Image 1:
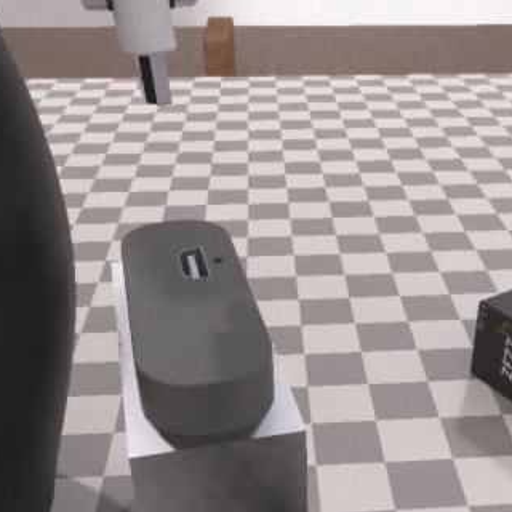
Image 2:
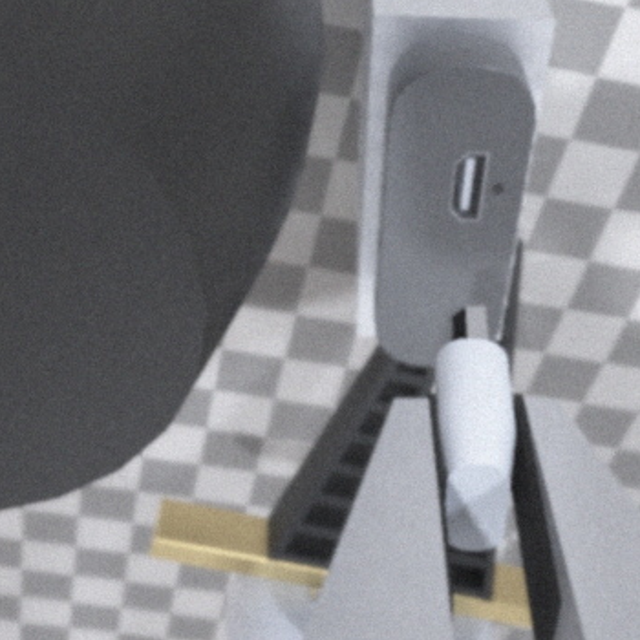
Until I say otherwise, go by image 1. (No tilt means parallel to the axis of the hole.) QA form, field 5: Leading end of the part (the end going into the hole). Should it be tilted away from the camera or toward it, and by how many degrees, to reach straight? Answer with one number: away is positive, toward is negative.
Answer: 3°

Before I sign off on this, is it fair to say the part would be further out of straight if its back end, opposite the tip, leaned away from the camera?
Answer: Yes

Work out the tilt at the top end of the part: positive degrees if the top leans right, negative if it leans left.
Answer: -4°

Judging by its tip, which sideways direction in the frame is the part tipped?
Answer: Right

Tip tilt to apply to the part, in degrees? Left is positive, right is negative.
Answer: +4°

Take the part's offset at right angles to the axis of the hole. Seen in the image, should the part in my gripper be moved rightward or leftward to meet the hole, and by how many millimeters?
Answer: Rightward, 3.8 mm

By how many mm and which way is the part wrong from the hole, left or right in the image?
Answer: 3.8 mm left

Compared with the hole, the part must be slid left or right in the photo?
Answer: Right

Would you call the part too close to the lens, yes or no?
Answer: Yes
